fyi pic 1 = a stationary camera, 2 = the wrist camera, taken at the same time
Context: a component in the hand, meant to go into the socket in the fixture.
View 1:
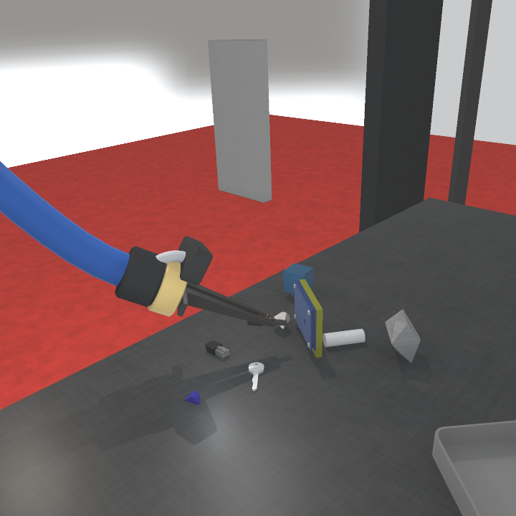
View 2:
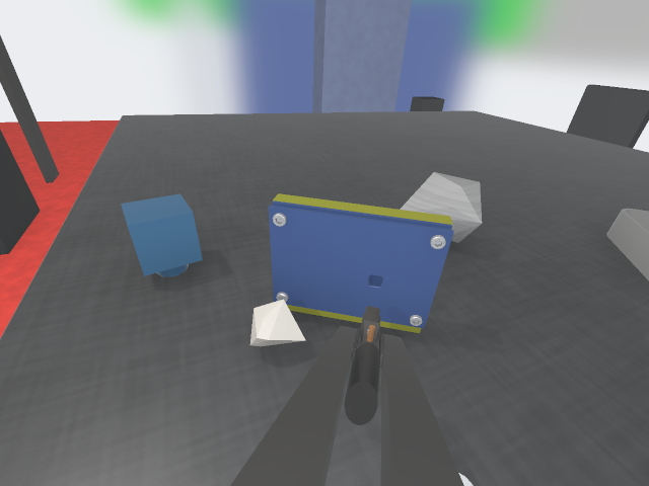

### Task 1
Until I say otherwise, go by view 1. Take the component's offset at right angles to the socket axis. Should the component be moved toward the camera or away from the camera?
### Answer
away from the camera
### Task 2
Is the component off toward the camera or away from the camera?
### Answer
toward the camera
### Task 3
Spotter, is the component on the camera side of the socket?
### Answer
Yes
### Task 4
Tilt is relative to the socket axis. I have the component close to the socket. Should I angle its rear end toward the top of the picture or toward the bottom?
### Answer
Bottom
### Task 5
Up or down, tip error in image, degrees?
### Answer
Down 11.9°
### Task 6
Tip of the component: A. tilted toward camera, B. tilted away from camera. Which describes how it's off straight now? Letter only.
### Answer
B
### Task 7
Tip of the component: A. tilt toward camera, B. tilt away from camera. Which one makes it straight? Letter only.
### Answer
A
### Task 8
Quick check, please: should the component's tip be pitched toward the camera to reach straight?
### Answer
Yes
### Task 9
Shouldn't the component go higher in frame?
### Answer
No
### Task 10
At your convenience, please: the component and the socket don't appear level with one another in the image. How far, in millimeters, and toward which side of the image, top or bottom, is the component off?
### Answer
Toward the top, 1.3 mm
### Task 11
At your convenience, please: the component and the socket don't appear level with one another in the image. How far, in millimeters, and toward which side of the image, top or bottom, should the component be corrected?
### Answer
Toward the bottom, 1.3 mm
